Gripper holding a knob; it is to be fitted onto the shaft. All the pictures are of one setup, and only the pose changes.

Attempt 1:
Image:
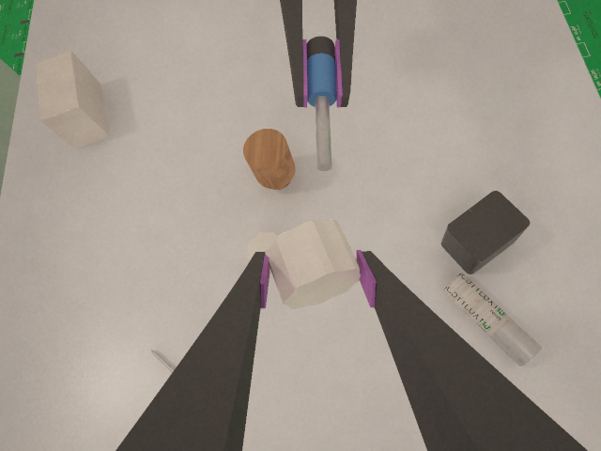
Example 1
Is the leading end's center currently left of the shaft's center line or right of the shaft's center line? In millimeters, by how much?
8.2 mm left
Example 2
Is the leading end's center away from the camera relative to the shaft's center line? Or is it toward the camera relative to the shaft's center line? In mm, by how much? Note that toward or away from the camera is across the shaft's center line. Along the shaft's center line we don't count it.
8.1 mm toward
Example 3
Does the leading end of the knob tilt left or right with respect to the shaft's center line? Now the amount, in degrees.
20° left
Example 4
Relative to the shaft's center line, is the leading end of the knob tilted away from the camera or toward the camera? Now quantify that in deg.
5° away
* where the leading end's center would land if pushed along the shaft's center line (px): (302, 157)

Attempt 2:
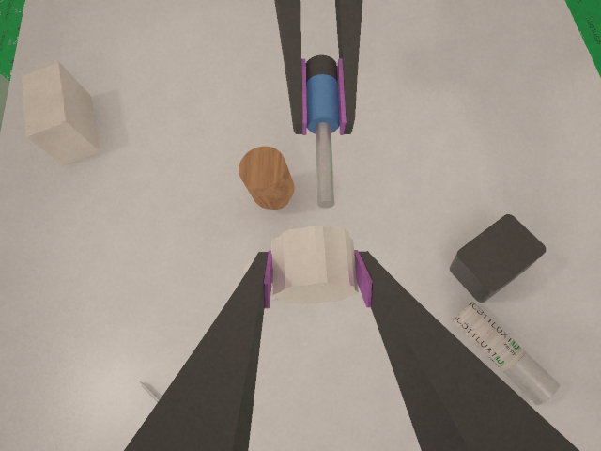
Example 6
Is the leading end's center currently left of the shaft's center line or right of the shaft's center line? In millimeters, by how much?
5.1 mm left
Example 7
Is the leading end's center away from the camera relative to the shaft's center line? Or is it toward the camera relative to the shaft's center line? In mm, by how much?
4.1 mm away
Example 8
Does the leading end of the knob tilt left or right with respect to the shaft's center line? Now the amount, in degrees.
2° left
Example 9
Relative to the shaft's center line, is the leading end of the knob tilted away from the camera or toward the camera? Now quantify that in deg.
0°
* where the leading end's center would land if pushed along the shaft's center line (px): (311, 209)

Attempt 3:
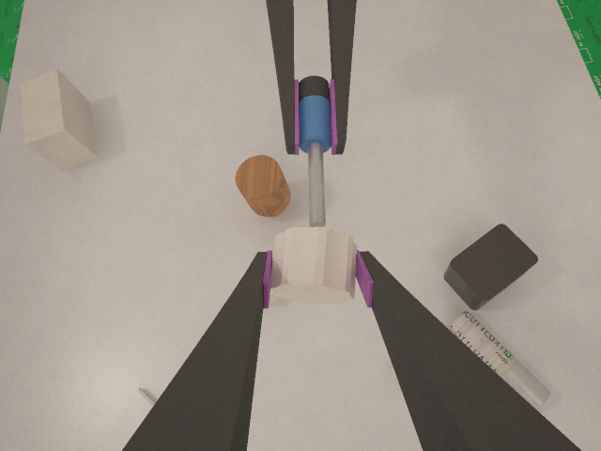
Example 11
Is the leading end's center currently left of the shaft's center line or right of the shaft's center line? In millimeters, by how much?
0.6 mm left
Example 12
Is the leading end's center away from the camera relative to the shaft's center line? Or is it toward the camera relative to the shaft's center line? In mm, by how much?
1.7 mm toward
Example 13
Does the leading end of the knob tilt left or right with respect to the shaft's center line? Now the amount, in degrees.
6° right
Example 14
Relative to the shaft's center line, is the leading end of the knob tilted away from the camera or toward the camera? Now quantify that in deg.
0°
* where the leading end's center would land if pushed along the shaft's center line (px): (315, 223)

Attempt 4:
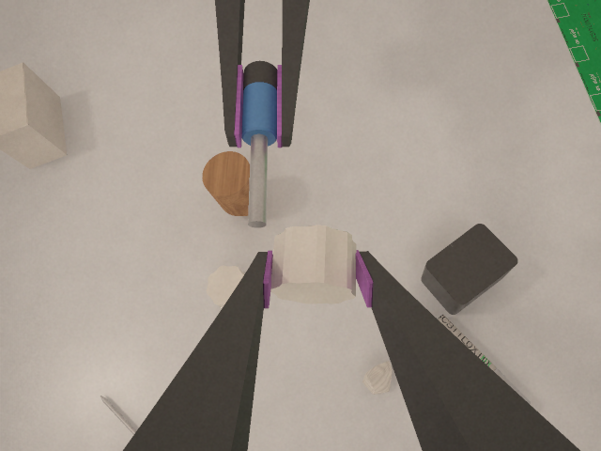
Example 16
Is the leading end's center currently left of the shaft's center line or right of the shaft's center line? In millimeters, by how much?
19.0 mm right
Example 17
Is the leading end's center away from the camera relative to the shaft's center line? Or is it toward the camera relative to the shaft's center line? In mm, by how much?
12.1 mm away
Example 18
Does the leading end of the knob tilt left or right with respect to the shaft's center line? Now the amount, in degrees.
4° right
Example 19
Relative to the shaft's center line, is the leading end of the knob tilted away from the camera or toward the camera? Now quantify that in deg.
1° away
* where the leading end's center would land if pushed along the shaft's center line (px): (315, 237)

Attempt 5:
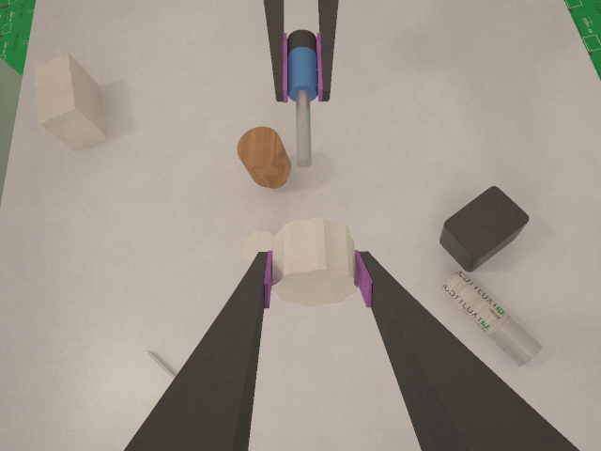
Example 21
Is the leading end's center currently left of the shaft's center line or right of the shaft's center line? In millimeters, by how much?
2.7 mm right
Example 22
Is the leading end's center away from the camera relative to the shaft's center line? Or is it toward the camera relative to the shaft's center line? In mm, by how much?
2.8 mm toward
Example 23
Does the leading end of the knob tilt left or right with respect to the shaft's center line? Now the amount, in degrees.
1° left
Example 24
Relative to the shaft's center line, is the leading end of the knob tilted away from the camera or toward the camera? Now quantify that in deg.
11° away
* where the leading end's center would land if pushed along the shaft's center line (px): (311, 159)

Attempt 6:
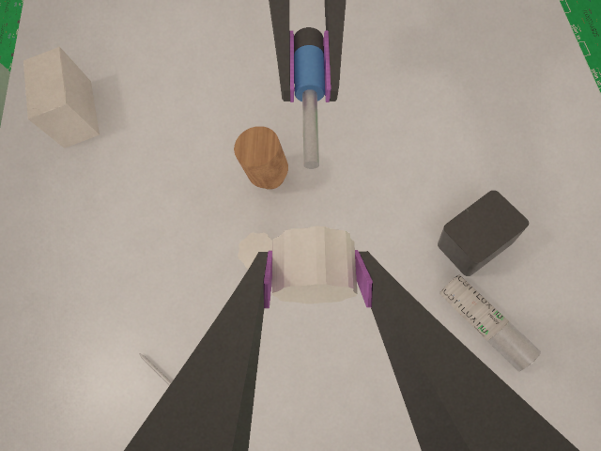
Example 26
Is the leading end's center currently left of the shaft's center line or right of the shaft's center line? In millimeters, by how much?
0.0 mm
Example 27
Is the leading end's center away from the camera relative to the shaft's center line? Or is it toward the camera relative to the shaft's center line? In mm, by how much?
0.0 mm
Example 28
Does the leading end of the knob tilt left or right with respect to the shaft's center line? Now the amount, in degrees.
0°
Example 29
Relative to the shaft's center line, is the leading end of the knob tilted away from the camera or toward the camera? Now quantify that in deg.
0°
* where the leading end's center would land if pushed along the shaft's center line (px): (311, 165)

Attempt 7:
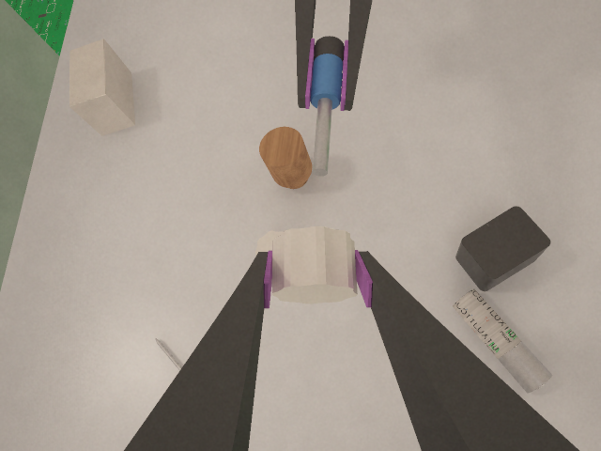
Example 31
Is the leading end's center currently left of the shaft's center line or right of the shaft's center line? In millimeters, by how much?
0.5 mm left
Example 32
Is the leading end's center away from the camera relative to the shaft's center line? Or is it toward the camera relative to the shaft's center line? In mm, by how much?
4.1 mm toward
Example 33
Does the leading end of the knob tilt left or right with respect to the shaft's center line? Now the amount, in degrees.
5° left
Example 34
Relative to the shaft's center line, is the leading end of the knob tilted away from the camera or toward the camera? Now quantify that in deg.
1° away
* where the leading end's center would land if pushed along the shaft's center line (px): (319, 167)

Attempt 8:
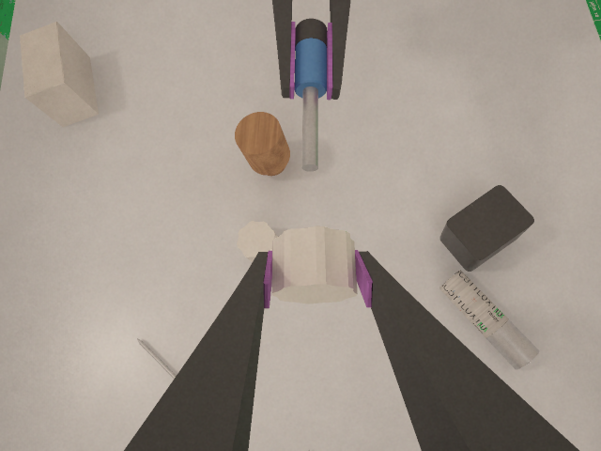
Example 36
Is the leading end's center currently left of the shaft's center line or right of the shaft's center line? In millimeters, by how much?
1.2 mm right
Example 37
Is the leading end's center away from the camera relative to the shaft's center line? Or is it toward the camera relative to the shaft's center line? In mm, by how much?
3.7 mm away
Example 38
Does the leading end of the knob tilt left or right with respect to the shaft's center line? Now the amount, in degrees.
2° left
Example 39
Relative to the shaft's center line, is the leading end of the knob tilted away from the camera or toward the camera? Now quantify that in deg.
3° away
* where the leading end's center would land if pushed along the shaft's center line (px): (313, 172)
